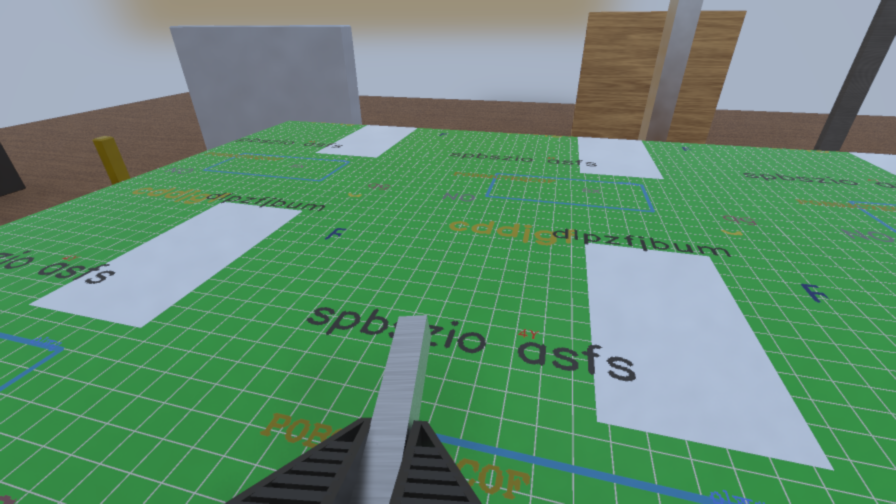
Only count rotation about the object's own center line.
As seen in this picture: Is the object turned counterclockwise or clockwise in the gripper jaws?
counterclockwise
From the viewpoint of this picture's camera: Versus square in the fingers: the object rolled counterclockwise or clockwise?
counterclockwise
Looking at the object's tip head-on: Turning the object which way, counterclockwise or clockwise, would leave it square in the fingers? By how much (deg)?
counterclockwise, 7°
